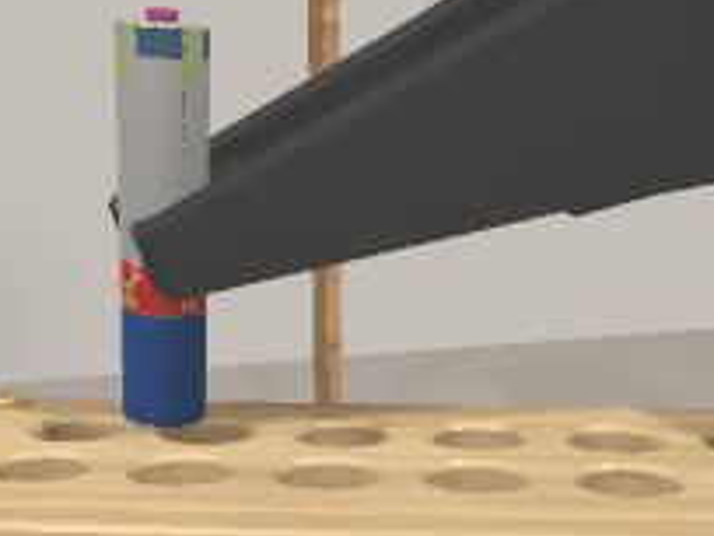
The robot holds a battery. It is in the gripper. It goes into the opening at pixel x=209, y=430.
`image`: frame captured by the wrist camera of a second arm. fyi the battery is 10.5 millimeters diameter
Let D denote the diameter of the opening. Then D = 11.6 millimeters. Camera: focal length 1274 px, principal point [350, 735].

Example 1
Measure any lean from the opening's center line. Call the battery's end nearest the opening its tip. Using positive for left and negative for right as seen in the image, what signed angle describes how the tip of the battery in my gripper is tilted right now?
4°
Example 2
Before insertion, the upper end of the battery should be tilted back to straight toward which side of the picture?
Left
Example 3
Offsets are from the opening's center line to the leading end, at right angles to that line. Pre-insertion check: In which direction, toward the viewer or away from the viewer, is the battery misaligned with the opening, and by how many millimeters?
Away from the viewer, 5.4 mm
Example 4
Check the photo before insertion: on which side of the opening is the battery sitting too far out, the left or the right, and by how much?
The left, 5.5 mm
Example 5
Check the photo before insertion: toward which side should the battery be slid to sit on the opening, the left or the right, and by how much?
The right, 5.5 mm
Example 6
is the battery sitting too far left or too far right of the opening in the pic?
too far left
